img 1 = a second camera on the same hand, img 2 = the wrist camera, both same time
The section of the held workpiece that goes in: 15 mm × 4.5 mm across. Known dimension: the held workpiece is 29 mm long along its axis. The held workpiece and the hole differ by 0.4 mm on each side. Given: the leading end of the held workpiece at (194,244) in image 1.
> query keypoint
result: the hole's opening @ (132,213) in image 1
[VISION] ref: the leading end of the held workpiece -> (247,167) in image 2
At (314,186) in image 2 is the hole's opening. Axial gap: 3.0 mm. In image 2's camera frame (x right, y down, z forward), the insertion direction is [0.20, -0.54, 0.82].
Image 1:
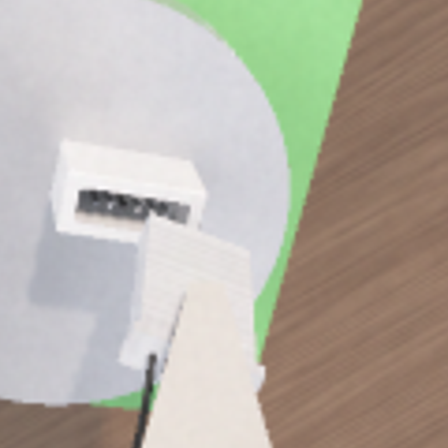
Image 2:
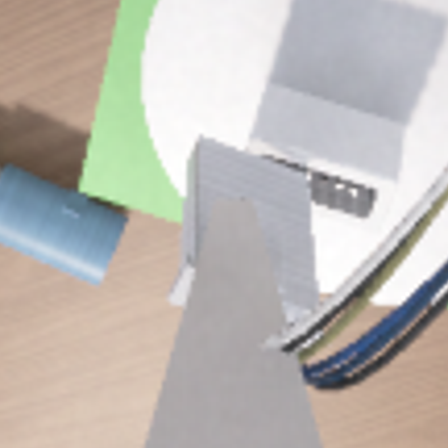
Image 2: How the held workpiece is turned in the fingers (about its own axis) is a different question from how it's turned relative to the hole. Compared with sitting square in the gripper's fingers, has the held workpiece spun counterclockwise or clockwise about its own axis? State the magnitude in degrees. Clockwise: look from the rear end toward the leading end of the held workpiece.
24 degrees clockwise

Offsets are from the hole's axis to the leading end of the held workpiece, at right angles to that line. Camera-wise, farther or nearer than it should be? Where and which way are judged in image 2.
Nearer

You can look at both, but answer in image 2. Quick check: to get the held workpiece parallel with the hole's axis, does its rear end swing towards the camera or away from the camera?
away

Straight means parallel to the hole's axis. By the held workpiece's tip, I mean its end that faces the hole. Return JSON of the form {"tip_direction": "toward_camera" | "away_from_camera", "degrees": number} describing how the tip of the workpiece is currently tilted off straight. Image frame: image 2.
{"tip_direction": "away_from_camera", "degrees": 7}

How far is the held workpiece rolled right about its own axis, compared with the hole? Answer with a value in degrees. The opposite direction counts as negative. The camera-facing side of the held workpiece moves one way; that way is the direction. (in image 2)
9

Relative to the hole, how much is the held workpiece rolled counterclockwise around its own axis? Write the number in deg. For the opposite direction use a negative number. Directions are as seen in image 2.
-9
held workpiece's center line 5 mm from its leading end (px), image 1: (194,263)
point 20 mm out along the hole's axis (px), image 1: (152,276)
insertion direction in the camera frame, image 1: [-0.17, -0.37, 0.91]
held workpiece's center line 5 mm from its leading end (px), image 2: (248,189)
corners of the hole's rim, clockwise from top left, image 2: (260,152), (380,189), (368,221), (250,183)
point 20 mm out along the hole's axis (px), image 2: (291,291)
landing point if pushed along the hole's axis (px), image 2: (251,153)
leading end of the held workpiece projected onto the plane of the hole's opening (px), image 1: (190,235)
